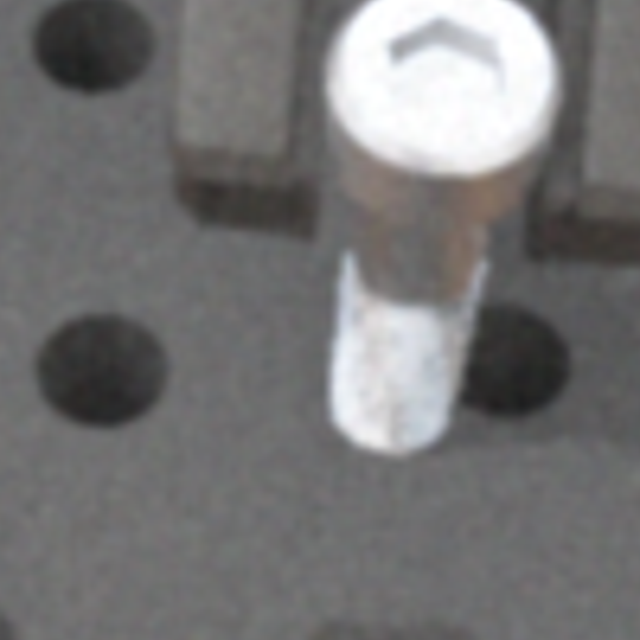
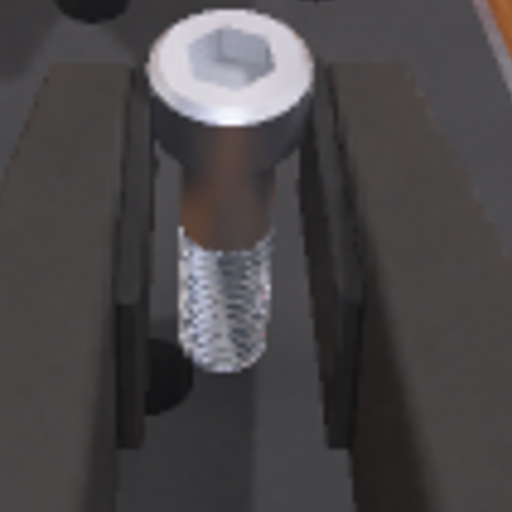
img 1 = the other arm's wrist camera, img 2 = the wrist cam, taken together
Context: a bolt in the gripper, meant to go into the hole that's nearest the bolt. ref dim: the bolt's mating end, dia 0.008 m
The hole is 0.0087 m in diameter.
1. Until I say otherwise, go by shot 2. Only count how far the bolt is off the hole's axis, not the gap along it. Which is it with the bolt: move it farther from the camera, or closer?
Move it closer to the camera, 3.9 mm.

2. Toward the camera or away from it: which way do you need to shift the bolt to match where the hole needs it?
Toward

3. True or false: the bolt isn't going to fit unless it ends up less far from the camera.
True

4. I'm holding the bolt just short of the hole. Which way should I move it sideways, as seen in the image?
Left.

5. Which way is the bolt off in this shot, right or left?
It's off to the right.
